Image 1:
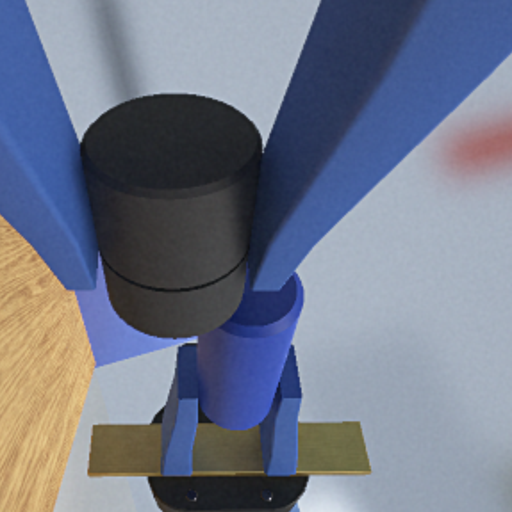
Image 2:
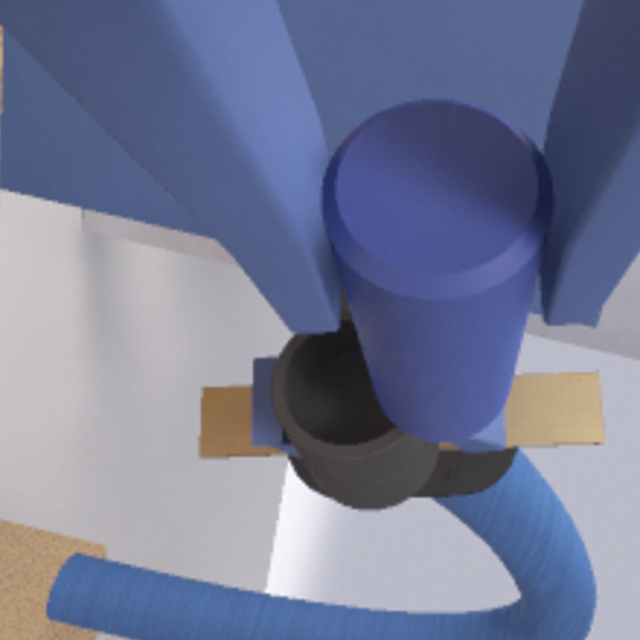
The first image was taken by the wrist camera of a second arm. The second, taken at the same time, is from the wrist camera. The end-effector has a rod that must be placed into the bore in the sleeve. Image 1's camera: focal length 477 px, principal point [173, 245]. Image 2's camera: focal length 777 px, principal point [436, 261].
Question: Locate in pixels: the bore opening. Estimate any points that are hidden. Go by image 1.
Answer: [175, 282]
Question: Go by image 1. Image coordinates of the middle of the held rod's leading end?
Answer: [250, 285]
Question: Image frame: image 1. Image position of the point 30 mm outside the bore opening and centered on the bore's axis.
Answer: [177, 348]
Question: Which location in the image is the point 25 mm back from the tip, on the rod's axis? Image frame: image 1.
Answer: [243, 334]
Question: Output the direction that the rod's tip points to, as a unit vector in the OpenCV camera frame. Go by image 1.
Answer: [-0.04, -0.62, -0.78]
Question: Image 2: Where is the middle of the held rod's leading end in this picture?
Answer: [442, 376]
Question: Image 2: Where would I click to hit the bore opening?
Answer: [351, 379]
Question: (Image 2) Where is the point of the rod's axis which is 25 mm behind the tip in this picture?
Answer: [441, 330]
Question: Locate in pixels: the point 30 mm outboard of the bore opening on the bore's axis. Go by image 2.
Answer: [327, 309]
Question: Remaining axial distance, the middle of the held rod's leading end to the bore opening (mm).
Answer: 3.7 mm
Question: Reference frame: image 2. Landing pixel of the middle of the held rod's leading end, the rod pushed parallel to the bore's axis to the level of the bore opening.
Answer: [443, 383]
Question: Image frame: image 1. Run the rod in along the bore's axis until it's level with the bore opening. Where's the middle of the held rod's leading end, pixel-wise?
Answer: [251, 276]
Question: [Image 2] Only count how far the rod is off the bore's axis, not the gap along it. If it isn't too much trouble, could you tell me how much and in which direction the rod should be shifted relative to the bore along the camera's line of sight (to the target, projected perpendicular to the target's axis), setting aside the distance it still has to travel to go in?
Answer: 5.3 mm away from the camera
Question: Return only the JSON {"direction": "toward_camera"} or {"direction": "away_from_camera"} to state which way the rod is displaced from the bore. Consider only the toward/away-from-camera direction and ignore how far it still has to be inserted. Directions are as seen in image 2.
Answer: {"direction": "toward_camera"}
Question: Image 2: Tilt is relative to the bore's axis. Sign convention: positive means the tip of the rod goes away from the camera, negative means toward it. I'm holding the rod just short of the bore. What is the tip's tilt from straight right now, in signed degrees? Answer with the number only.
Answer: 5
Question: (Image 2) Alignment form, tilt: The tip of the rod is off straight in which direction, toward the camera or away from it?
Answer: The tip is off straight by 5° away from the camera.
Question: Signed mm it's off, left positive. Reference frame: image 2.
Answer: -17.8 mm
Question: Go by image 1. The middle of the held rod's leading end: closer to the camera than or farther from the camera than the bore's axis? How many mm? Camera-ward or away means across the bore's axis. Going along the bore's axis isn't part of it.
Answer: 3.4 mm farther
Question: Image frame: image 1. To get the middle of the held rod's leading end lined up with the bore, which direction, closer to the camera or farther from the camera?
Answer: closer
